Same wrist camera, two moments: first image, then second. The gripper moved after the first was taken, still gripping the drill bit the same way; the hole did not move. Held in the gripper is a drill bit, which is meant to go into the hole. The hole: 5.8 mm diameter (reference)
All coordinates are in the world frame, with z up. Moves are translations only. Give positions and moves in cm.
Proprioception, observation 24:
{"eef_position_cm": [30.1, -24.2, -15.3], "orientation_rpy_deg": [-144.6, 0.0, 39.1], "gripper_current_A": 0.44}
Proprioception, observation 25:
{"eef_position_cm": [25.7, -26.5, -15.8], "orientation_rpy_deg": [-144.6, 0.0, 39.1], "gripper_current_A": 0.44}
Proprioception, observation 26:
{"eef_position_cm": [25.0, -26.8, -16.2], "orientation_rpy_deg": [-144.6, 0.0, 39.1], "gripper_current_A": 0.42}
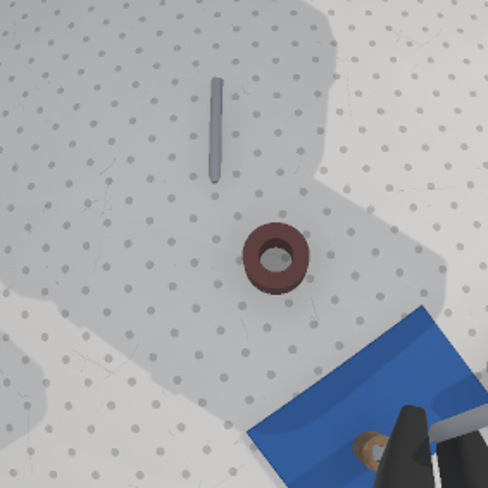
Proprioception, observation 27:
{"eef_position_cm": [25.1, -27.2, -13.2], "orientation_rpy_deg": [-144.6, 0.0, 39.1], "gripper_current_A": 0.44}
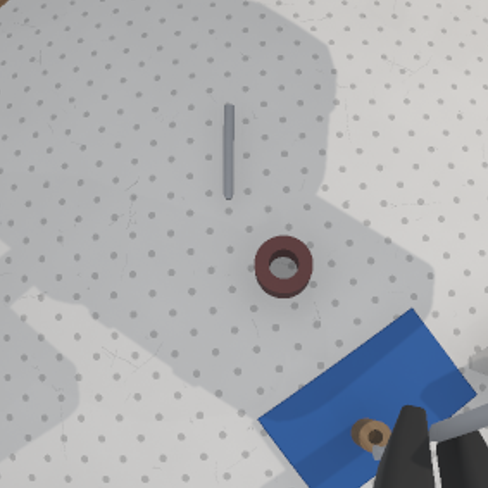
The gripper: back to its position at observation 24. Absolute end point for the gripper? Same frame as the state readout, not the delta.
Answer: [30.1, -24.2, -15.3]
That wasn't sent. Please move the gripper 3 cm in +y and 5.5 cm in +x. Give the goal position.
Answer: [30.6, -24.2, -13.2]
